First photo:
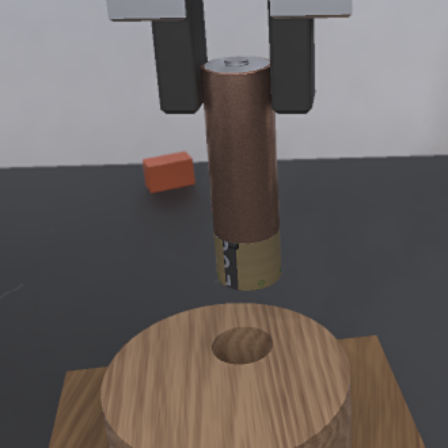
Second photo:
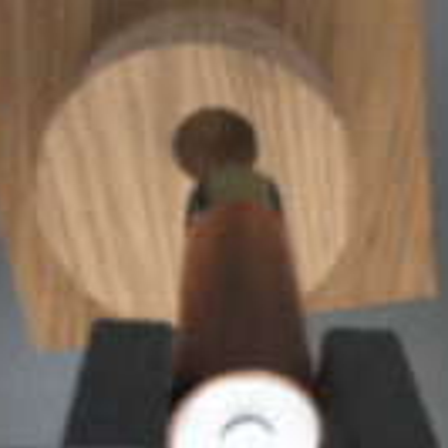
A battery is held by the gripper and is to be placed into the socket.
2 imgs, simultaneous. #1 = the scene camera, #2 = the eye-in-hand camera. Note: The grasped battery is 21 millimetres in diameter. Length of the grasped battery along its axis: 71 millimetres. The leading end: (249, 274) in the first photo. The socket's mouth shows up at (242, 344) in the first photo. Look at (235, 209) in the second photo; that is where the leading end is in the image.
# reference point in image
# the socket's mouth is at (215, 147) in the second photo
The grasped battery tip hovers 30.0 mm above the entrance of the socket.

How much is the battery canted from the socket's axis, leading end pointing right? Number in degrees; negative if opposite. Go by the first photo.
-1
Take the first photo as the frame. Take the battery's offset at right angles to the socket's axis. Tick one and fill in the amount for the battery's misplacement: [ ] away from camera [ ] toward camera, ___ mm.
Toward camera, 3.3 mm
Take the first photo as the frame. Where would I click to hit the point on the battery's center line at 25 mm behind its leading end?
(245, 204)
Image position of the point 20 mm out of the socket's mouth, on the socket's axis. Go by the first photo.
(238, 295)
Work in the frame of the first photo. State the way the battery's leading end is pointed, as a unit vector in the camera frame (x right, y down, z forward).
[0.04, 0.92, 0.39]
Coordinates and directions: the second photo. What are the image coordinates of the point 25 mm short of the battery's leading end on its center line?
(238, 268)
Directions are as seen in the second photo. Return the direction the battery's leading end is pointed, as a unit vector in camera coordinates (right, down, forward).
[-0.11, -0.41, 0.91]
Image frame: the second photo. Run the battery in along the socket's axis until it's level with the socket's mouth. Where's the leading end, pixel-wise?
(234, 158)
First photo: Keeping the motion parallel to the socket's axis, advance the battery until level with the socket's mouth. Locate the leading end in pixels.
(255, 349)
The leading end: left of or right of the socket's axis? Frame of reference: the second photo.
Right
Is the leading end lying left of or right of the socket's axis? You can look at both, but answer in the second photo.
Right
